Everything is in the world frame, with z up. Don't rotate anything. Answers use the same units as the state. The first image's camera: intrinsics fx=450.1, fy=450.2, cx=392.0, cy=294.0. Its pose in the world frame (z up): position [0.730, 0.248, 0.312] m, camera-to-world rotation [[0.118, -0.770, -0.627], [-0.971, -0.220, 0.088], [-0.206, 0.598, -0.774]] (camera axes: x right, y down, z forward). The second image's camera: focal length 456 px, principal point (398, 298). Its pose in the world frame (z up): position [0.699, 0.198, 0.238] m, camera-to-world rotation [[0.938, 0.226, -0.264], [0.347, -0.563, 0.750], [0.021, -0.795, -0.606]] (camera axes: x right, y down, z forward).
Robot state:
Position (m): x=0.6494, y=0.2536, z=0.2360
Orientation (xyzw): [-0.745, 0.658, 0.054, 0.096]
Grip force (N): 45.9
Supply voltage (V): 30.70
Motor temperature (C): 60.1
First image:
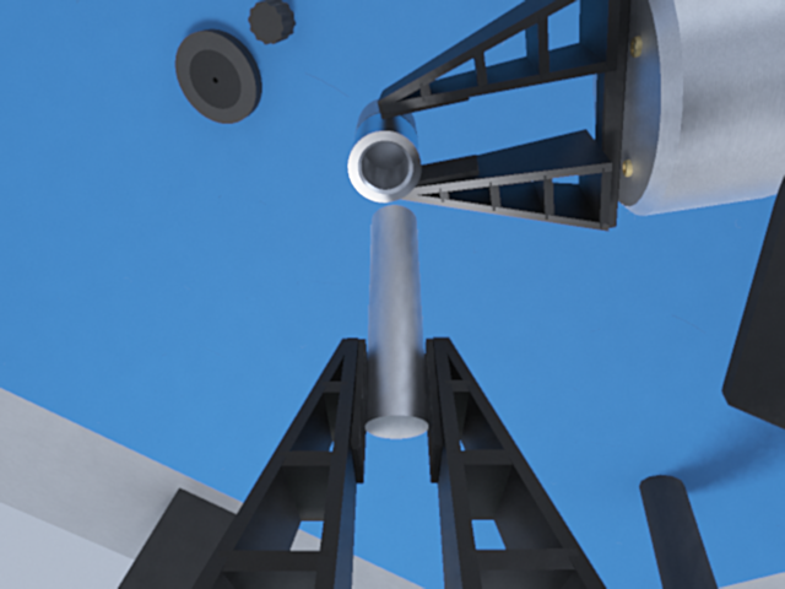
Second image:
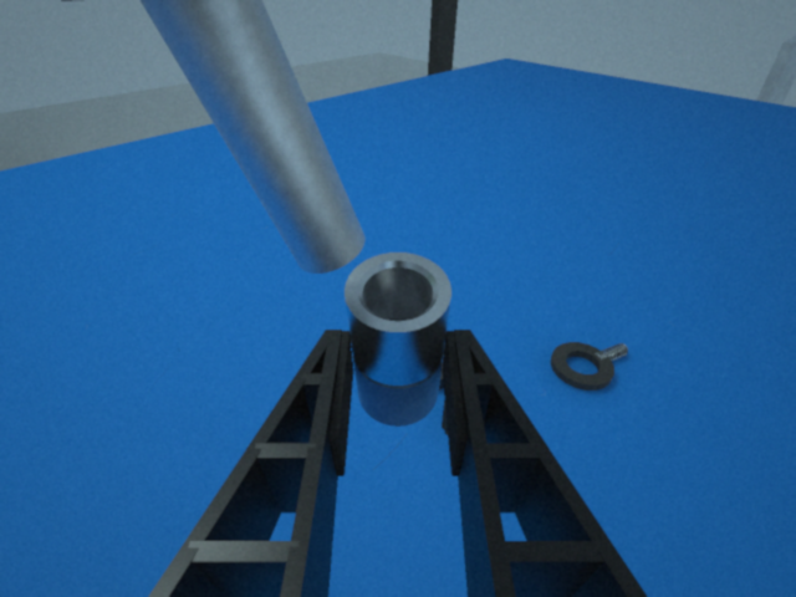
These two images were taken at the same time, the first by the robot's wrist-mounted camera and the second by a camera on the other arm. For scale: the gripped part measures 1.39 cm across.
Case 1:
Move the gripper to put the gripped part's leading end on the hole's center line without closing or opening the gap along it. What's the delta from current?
x=0.0122, y=0.0043, z=0.0002
